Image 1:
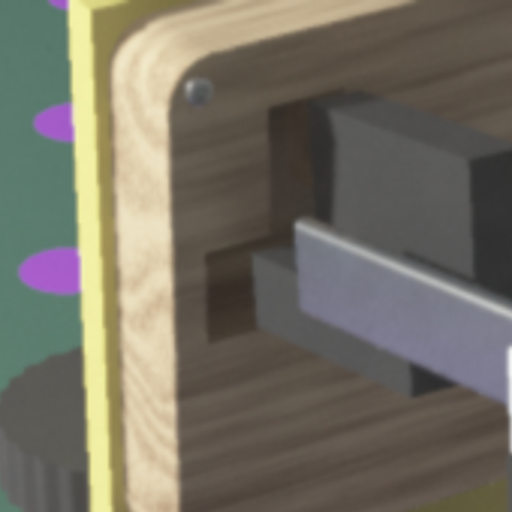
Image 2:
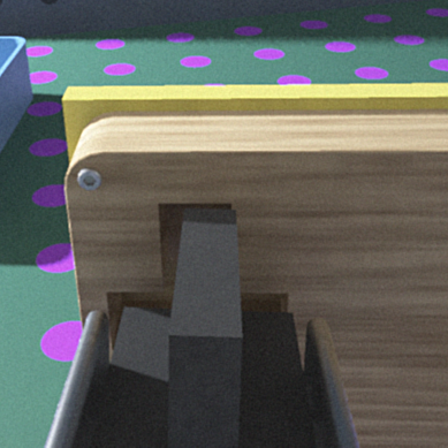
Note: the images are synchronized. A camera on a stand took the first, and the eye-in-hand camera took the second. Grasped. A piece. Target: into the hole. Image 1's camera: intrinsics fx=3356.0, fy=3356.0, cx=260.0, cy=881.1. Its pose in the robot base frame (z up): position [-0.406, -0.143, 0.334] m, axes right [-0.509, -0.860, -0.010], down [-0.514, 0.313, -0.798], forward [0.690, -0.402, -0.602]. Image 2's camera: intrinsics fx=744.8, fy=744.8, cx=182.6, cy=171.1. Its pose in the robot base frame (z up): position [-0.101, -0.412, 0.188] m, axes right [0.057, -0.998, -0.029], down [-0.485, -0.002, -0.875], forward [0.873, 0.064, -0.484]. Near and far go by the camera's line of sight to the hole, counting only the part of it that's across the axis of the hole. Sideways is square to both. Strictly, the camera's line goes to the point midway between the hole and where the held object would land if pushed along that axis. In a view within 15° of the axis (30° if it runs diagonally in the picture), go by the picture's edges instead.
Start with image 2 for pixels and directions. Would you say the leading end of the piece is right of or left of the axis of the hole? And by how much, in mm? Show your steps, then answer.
Leading end at (208, 287), hole at (196, 281)
Gap along the axis ≈ 6.0 mm
Pushed straight in, it lands at (209, 269)
Its miss has a component of 11.9 px right
Scale that way ≈ 4.77 px/mm
Offset = 11.9 / 4.77 = 2.5 mm
So: 2.5 mm right
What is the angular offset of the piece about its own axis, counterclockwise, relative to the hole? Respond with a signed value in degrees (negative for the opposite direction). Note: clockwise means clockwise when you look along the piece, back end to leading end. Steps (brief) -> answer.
Across its leading end, its midline runs from (123, 285) to (294, 290)
Matched to the hole, that would run from (123, 287) to (294, 288)
So it's rolled about 2° clockwise
So: -2
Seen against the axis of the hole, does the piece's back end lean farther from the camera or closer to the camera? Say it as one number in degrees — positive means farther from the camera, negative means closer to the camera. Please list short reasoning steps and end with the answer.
If it were straight, the piece would be seen about 38° from end-on
It's seen about 28° from end-on
Its back end leans 38 - 28 = 10° closer to the camera, so its leading end points farther from the camera
So: -10
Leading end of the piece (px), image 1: (340, 200)
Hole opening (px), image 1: (307, 208)
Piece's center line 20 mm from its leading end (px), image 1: (408, 227)
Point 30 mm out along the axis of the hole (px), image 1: (407, 279)
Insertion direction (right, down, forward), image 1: [-0.52, -0.51, 0.69]
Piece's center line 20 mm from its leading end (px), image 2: (206, 342)
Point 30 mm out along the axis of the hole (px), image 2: (191, 386)
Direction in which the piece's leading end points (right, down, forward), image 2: [0.05, -0.33, 0.94]
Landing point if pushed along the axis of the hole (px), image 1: (321, 187)
